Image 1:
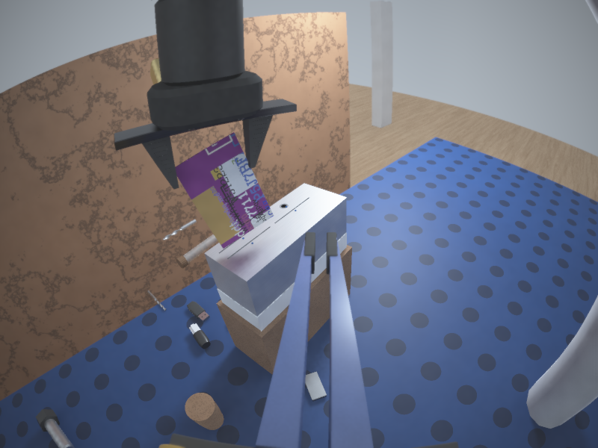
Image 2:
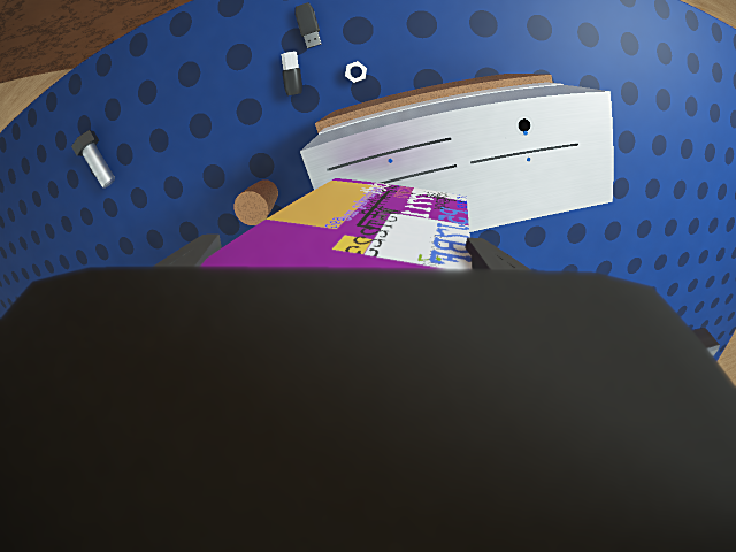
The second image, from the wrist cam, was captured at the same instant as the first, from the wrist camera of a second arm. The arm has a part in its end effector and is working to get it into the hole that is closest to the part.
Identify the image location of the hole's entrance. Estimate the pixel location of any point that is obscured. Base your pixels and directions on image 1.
(249, 242)
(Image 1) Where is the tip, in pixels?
(248, 232)
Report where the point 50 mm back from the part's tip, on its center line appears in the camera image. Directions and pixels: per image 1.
(223, 187)
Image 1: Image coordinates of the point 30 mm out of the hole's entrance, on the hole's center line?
(243, 215)
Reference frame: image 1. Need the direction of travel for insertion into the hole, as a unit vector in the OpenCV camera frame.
[0.08, 0.80, 0.60]
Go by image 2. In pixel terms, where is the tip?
(399, 186)
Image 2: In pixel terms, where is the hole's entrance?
(395, 179)
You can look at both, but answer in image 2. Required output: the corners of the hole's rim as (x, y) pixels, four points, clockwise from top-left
(337, 193), (454, 164), (454, 167), (338, 196)
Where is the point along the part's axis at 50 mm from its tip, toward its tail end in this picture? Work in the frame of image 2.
(367, 226)
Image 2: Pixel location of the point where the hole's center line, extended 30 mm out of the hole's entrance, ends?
(399, 204)
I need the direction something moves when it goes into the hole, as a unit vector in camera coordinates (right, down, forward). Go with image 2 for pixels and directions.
[-0.01, -0.55, 0.83]
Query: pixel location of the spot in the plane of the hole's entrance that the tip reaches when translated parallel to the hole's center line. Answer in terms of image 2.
(398, 179)
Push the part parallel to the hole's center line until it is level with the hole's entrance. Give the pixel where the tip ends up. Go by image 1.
(250, 241)
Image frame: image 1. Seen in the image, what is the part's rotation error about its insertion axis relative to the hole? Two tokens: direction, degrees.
clockwise 20
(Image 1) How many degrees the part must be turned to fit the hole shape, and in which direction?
20° counterclockwise
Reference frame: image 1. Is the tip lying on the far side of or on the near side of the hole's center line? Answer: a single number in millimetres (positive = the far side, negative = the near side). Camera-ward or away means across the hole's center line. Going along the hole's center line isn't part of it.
0.7
